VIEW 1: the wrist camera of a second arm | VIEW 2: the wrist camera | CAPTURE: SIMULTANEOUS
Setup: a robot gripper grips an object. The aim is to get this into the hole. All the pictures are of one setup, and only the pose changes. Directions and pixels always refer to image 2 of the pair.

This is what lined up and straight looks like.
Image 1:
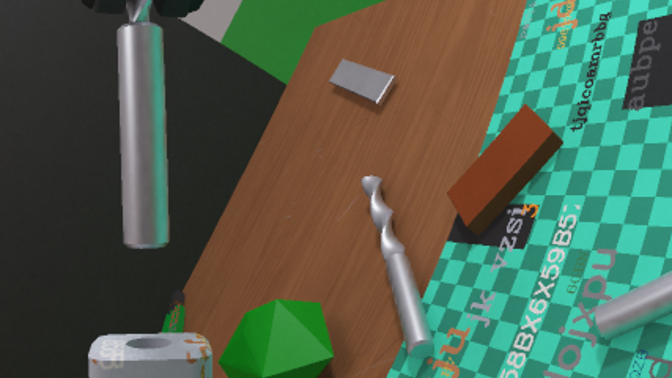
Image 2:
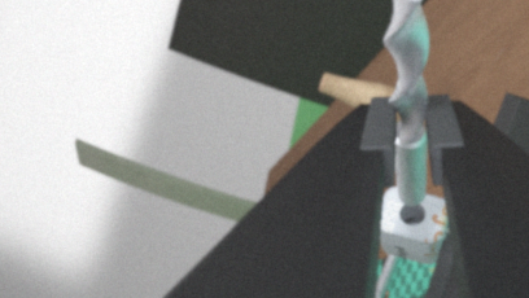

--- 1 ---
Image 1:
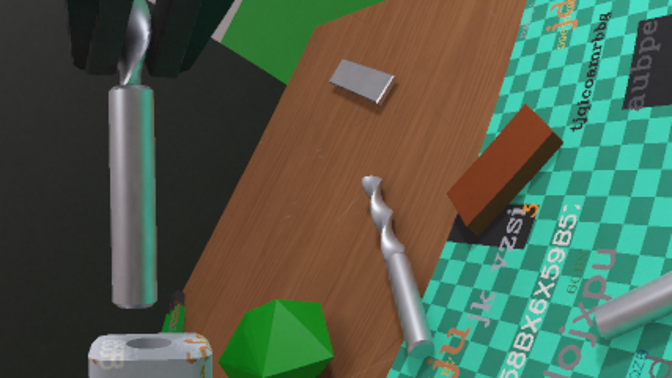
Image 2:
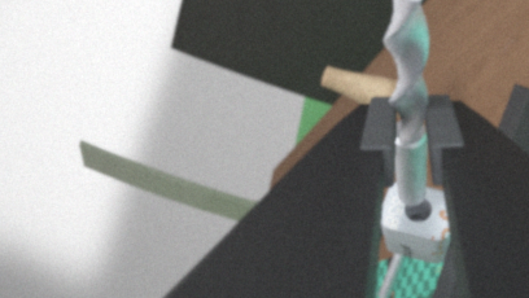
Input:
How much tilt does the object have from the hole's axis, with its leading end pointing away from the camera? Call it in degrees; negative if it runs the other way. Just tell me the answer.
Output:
0
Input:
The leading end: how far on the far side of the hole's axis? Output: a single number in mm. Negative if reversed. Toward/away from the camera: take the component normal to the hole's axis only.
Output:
3
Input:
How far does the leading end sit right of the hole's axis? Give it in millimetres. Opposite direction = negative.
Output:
-2
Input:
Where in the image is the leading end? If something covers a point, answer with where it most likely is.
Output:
[411, 194]
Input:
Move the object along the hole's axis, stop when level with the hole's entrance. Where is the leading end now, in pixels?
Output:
[412, 202]
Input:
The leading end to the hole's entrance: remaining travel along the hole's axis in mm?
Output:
8 mm

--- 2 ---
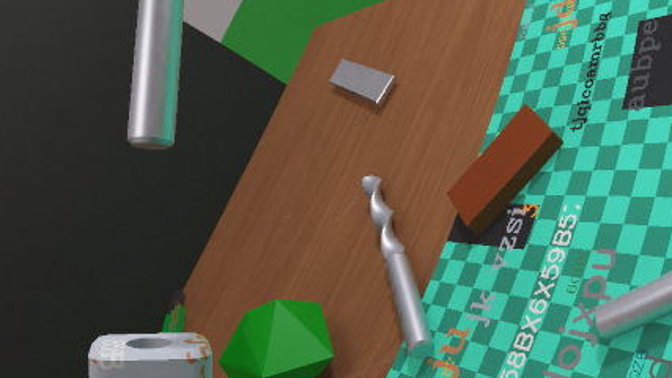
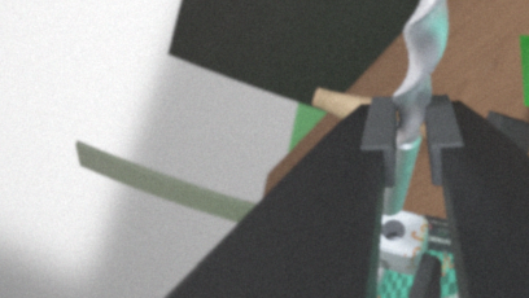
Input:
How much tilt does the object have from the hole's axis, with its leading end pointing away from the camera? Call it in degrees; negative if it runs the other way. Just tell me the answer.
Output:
-4
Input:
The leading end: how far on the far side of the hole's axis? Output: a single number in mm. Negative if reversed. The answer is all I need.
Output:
-4
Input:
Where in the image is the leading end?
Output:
[388, 204]
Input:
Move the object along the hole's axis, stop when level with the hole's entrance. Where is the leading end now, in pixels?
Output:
[393, 239]
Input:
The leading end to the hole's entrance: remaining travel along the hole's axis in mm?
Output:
43 mm

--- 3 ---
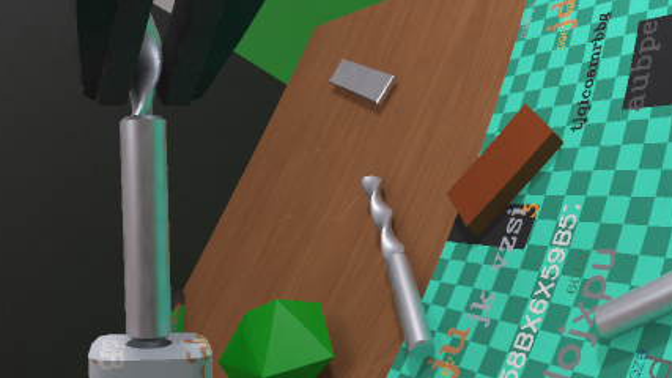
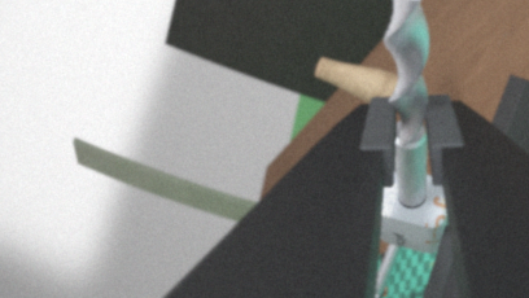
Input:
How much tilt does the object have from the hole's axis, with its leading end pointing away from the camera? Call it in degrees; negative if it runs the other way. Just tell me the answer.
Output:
0
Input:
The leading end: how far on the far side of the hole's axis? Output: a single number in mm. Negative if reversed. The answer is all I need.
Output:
0
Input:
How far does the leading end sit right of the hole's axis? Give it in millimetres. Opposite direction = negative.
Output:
0
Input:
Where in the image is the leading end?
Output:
[411, 194]
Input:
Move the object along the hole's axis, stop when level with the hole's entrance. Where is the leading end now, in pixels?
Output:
[411, 195]
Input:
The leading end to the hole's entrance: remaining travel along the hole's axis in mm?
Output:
1 mm
